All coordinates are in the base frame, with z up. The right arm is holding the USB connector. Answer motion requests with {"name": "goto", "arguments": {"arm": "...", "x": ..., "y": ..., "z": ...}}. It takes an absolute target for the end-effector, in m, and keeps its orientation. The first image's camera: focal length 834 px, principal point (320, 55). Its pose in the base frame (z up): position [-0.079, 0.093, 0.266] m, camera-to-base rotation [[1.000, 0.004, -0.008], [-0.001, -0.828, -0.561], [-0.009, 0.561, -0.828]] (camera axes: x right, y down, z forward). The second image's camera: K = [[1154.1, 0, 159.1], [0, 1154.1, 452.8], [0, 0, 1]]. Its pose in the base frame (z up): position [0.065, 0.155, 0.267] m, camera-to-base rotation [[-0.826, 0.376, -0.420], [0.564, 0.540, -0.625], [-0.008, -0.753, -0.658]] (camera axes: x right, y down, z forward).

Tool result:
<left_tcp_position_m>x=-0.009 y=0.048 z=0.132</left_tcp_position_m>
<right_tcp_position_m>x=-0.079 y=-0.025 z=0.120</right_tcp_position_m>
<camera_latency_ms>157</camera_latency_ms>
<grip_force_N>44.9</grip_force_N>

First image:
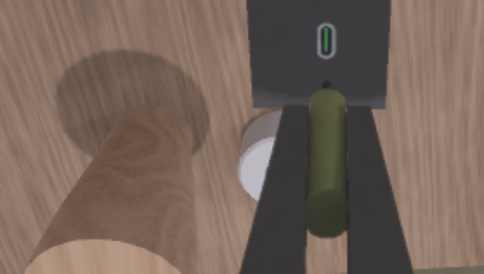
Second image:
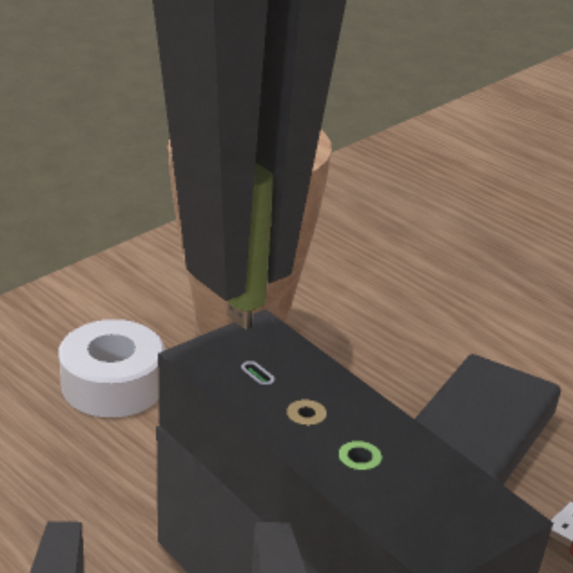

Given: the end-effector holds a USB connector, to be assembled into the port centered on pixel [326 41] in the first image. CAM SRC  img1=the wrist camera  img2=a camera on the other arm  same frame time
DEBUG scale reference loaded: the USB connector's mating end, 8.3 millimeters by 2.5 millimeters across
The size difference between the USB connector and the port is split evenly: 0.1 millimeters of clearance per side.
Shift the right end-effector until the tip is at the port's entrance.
{"name": "goto", "arguments": {"arm": "right", "x": -0.079, "y": -0.017, "z": 0.109}}
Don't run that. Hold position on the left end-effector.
{"name": "goto", "arguments": {"arm": "left", "x": -0.009, "y": 0.048, "z": 0.132}}
